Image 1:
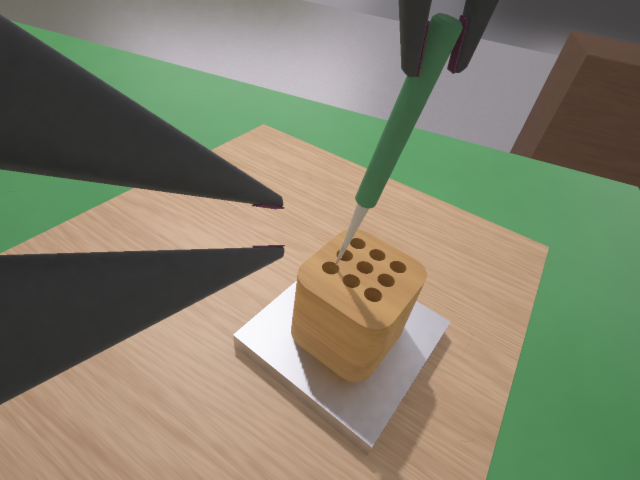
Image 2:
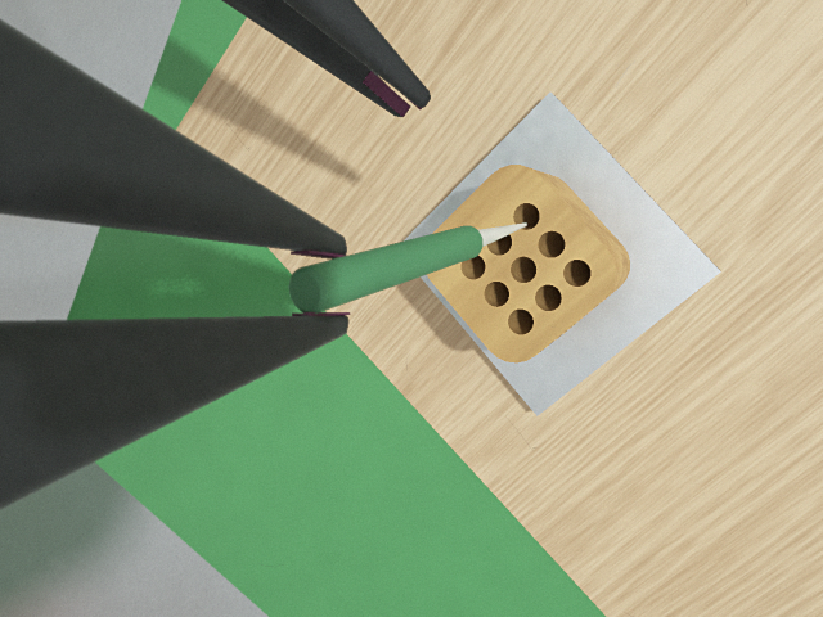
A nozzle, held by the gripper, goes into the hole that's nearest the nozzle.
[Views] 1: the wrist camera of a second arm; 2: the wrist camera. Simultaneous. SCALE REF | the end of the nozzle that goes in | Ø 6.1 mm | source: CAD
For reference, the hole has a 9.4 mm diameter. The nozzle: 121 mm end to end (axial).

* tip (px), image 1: (336, 264)
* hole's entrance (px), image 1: (330, 267)
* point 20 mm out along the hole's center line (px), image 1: (336, 239)
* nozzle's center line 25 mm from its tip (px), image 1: (350, 232)
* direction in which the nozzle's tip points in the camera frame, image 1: [-0.25, 0.65, 0.72]
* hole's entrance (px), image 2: (526, 216)
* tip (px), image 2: (525, 224)
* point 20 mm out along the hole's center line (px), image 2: (511, 215)
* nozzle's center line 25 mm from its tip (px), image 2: (496, 233)
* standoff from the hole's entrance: 2 mm
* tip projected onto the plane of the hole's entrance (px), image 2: (526, 224)
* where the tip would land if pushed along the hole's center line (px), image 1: (335, 267)
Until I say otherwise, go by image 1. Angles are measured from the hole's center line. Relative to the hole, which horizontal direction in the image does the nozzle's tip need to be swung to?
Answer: Right
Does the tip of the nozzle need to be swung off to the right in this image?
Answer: Yes.
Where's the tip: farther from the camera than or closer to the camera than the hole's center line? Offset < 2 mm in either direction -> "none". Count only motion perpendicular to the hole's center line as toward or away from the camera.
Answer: none
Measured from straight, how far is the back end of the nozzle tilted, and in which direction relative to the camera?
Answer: 5°, toward the camera
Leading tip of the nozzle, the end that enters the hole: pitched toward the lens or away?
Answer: Away
